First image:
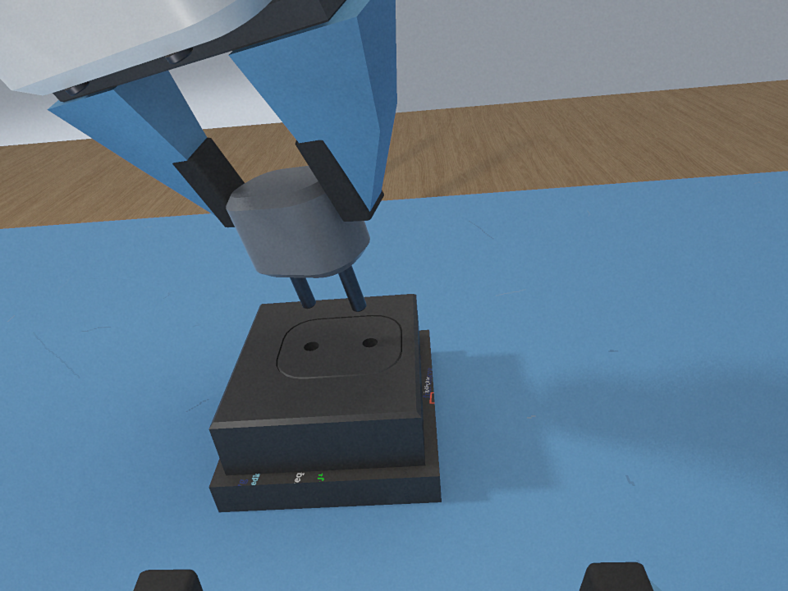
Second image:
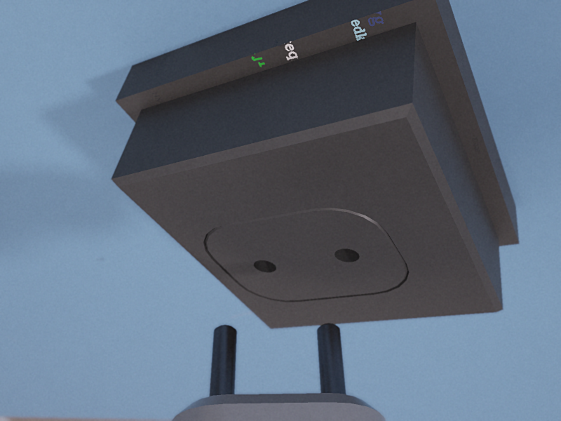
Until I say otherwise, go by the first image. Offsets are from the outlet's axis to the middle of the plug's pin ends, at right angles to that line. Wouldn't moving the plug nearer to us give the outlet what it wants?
No
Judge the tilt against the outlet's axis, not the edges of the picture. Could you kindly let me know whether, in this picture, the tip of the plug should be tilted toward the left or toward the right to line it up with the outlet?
The tip should be tilted toward the left.
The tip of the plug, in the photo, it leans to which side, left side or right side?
right
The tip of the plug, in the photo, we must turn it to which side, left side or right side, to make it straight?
left
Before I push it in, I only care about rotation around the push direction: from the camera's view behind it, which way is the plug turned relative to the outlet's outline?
Clockwise
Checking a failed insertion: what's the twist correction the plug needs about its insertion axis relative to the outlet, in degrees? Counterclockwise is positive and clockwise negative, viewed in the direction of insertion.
28°
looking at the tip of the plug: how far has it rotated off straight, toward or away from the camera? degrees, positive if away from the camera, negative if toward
-3°
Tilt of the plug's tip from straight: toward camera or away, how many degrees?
Toward, 3°
